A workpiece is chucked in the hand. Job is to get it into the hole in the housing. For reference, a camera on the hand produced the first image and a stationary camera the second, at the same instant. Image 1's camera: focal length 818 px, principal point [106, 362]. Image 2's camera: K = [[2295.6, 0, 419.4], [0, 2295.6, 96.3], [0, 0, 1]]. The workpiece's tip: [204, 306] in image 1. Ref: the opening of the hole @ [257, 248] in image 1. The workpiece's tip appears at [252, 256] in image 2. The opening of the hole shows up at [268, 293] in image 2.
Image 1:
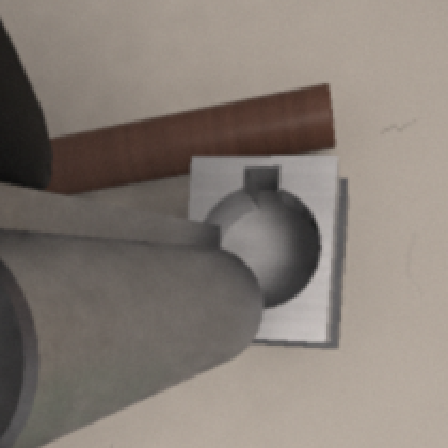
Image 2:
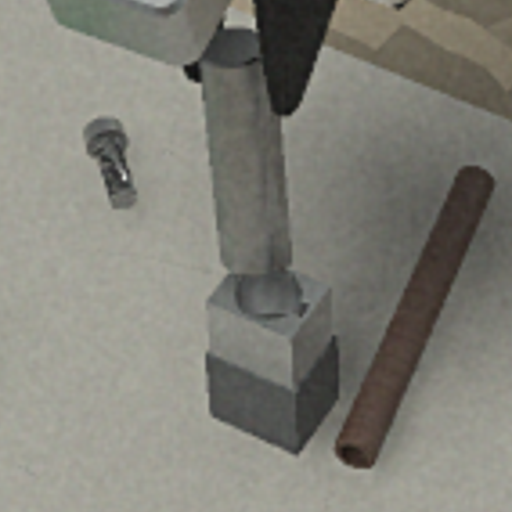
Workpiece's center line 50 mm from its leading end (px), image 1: [40, 334]
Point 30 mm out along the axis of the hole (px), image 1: [224, 216]
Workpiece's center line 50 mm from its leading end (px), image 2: [237, 102]
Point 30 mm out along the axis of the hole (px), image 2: [263, 213]
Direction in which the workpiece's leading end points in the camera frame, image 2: [0.03, 0.78, 0.62]
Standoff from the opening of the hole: 3.4 mm
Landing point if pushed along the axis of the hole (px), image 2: [252, 265]
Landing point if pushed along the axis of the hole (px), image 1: [208, 307]
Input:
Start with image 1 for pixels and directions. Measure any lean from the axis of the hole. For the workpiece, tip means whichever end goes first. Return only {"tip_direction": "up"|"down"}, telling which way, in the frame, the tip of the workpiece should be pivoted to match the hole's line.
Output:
{"tip_direction": "down"}
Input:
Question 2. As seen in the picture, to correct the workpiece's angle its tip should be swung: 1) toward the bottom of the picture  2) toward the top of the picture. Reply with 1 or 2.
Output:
1
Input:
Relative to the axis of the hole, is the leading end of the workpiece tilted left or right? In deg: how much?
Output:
Right, 5 deg
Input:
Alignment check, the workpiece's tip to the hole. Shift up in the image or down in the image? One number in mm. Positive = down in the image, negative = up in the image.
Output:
-8.0
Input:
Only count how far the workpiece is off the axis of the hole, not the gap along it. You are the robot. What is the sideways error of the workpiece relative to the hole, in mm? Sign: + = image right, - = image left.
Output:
-6.7 mm
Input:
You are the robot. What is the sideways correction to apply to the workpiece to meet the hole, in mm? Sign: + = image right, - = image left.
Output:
+6.7 mm
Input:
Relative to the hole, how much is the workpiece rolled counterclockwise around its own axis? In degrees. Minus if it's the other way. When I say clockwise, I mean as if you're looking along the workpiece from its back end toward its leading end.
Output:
0
